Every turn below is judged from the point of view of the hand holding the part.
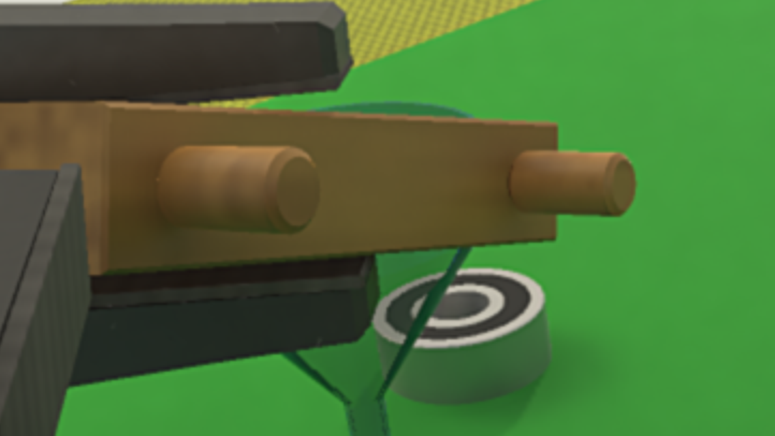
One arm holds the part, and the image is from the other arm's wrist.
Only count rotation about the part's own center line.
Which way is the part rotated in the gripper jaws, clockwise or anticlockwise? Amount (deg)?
anticlockwise, 16 deg

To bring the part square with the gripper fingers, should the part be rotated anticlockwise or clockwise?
clockwise
